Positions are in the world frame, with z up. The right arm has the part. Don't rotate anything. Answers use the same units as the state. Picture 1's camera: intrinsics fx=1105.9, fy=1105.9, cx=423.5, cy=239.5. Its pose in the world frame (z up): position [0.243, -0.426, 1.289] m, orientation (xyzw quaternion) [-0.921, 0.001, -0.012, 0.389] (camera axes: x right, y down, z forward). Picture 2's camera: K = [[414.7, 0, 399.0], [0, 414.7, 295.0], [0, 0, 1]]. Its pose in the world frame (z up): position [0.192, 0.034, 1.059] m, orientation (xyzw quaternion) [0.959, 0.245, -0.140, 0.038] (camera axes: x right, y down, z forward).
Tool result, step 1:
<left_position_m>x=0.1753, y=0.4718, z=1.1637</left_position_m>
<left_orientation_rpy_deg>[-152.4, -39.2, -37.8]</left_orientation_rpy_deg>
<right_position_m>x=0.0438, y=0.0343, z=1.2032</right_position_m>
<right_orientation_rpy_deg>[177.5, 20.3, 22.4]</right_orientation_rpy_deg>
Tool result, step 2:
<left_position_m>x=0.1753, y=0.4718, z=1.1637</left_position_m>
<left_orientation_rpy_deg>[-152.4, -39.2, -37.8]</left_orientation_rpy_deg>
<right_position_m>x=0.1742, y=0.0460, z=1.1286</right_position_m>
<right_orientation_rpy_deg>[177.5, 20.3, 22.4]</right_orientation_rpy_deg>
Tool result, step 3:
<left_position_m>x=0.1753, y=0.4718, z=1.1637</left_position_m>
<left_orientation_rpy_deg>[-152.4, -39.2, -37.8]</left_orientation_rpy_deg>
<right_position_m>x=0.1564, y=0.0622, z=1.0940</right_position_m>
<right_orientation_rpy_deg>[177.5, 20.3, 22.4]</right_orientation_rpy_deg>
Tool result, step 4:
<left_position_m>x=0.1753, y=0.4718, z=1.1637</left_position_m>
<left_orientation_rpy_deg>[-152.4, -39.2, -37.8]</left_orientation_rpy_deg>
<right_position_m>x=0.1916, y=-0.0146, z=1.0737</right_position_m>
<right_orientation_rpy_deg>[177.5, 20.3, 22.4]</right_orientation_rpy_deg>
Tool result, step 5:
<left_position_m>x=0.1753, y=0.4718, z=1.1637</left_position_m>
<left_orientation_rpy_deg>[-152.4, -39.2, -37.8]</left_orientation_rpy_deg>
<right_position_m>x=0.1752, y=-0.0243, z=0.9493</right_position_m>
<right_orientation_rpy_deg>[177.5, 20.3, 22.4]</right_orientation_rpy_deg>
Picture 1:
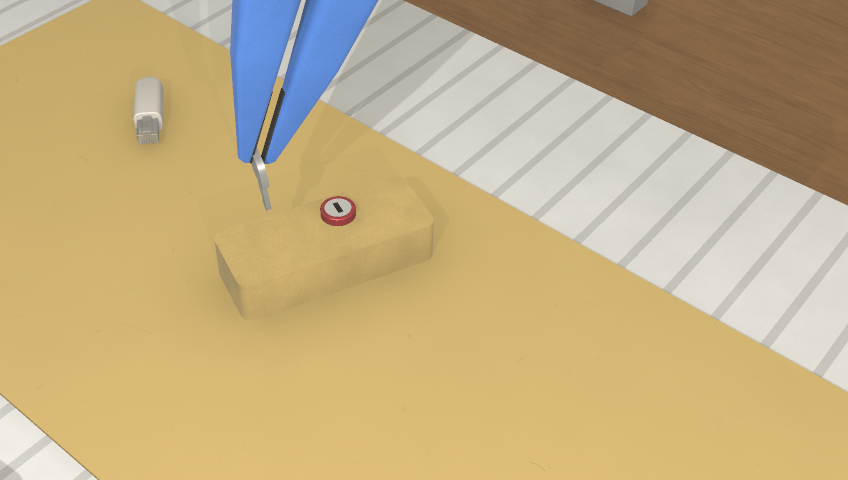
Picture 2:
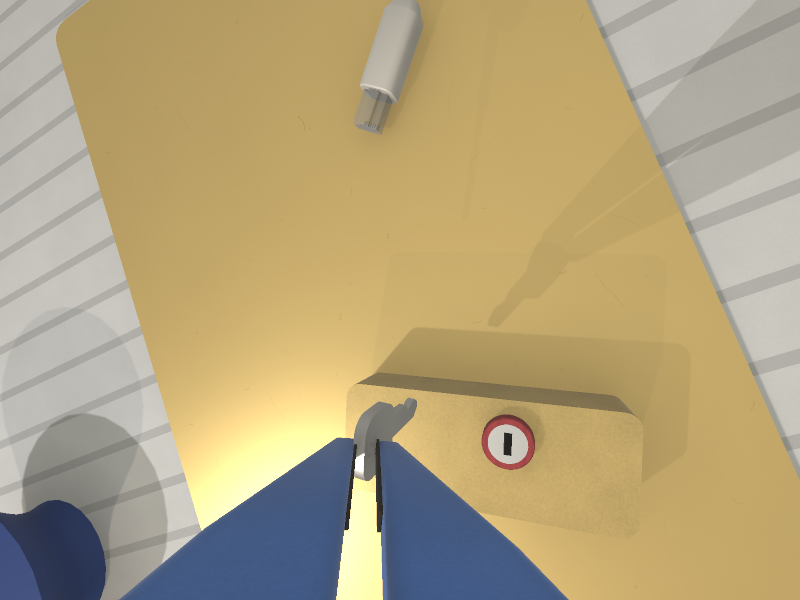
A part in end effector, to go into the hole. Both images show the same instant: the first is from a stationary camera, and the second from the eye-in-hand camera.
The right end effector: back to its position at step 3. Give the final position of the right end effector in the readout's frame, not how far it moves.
x=0.1564, y=0.0622, z=1.0940
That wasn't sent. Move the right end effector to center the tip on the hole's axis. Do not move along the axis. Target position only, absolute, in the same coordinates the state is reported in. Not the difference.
x=0.2098, y=-0.0196, z=0.9493
